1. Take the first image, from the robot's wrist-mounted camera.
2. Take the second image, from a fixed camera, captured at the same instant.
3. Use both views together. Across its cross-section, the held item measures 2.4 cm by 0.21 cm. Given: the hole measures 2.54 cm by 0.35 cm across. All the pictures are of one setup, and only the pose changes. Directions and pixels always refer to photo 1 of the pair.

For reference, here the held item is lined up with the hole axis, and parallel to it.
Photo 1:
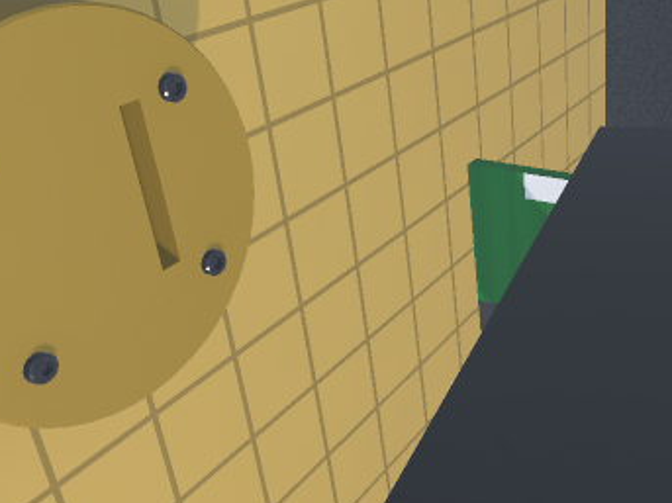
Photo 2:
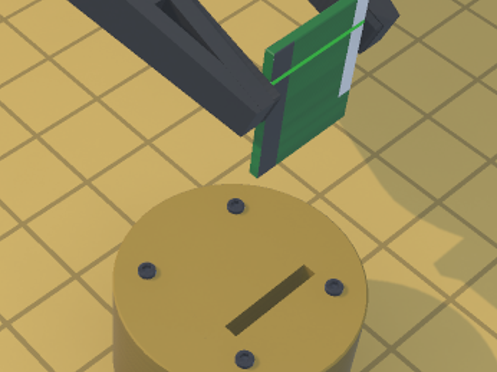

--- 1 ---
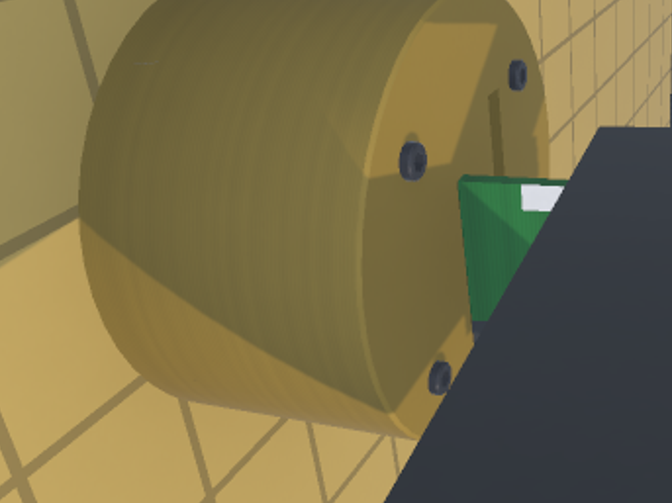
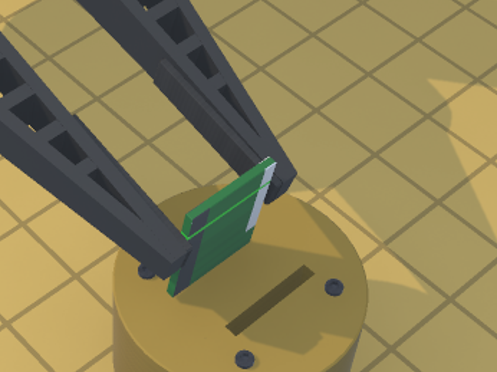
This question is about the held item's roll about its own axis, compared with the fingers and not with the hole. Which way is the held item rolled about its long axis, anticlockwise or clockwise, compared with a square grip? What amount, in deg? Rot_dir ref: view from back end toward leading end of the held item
0°
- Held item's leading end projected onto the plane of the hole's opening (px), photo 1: (457,265)

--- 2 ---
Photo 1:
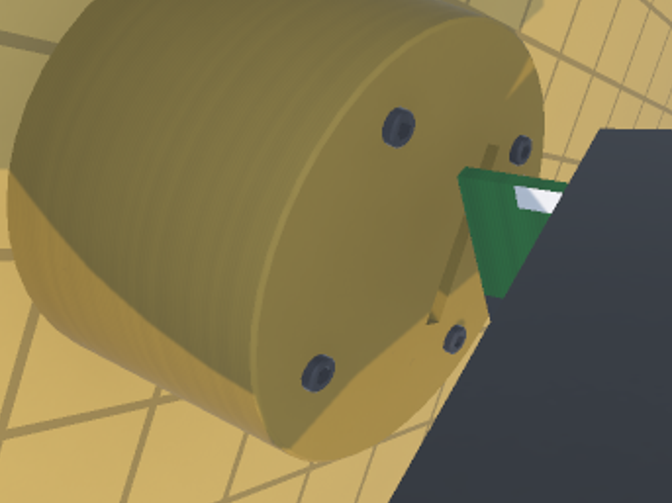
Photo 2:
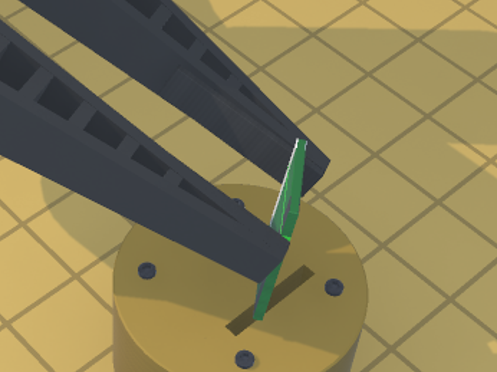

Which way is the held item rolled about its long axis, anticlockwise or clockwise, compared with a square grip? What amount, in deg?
Anticlockwise, 13°
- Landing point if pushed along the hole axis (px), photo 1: (451,237)
